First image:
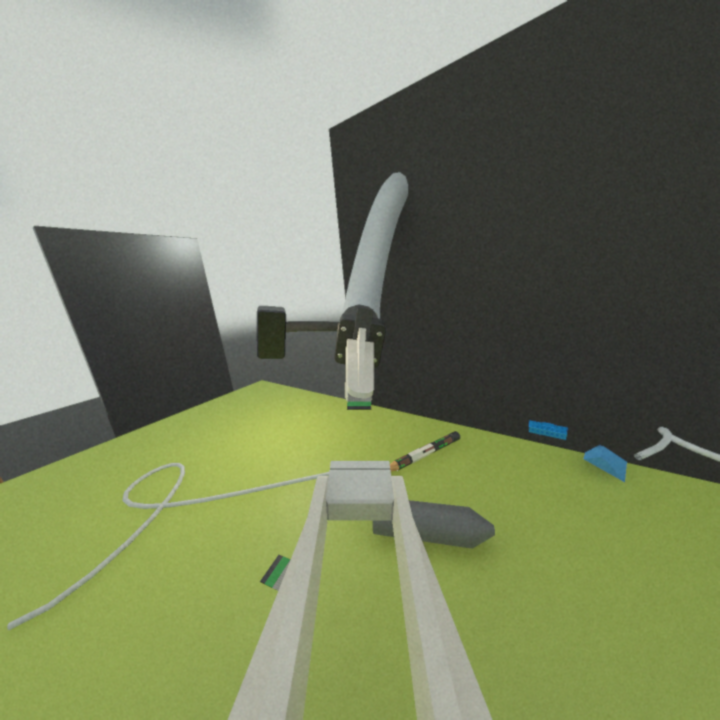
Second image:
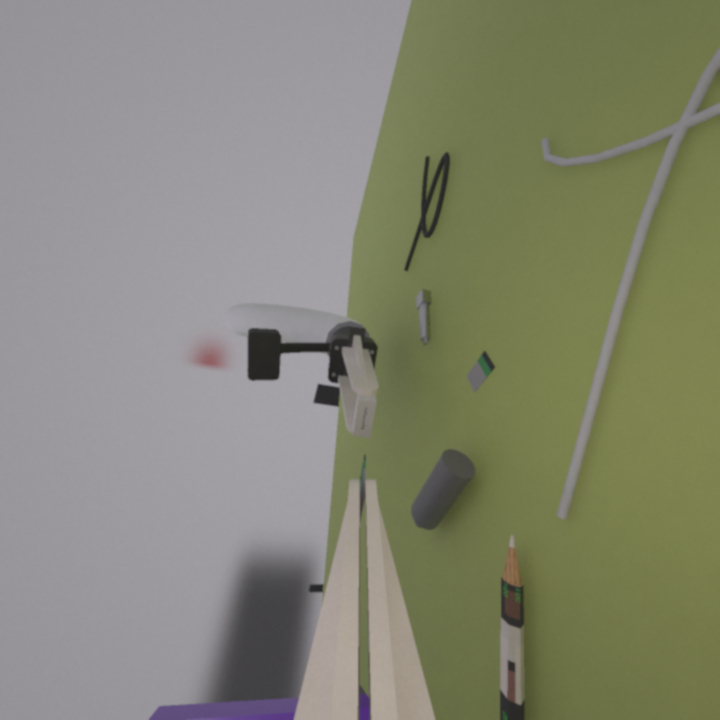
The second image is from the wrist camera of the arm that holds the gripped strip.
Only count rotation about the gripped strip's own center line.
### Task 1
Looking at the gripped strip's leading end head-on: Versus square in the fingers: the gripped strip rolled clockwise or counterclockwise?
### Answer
Counterclockwise
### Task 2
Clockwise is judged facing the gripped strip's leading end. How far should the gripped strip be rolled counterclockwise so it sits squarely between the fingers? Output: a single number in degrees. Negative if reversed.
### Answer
-9.0
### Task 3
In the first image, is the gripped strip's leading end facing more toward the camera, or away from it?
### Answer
Toward
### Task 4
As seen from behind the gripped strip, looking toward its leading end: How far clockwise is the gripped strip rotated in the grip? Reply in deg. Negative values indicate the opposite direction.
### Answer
9.0
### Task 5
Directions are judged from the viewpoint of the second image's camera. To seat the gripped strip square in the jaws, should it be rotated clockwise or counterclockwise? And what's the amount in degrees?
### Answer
9.0° counterclockwise
